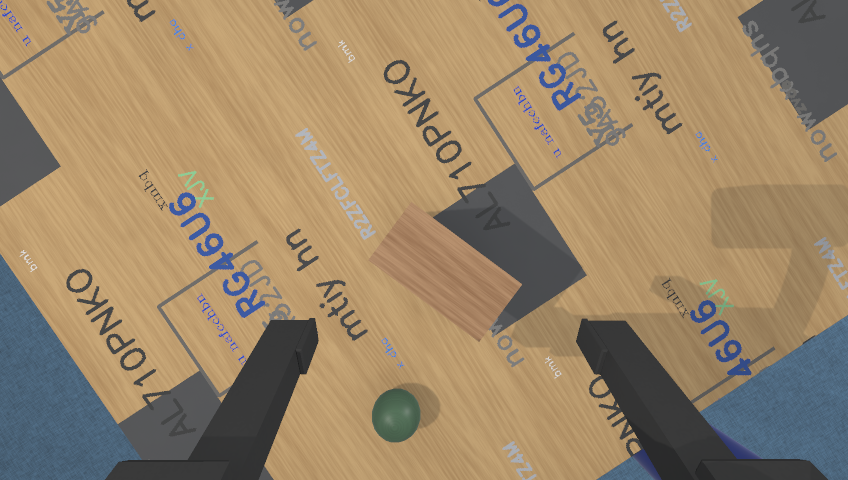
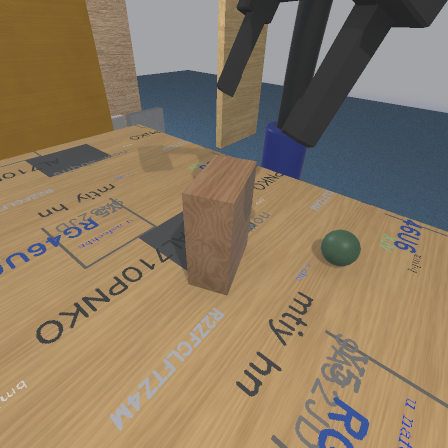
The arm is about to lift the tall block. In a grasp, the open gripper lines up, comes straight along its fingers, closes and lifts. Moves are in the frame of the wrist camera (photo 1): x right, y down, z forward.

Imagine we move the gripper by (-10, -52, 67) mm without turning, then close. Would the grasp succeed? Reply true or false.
false

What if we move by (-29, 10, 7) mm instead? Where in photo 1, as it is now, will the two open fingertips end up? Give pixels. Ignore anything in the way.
(246, 351) and (493, 351)

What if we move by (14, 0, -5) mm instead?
(355, 332) and (626, 333)

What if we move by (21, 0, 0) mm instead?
(376, 329) and (636, 329)

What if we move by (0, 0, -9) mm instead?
(308, 336) and (590, 336)

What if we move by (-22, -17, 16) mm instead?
(274, 277) and (506, 277)

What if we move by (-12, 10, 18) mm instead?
(300, 342) and (528, 342)

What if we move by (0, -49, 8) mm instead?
(323, 193) and (568, 195)

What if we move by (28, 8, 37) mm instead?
(403, 325) and (603, 326)
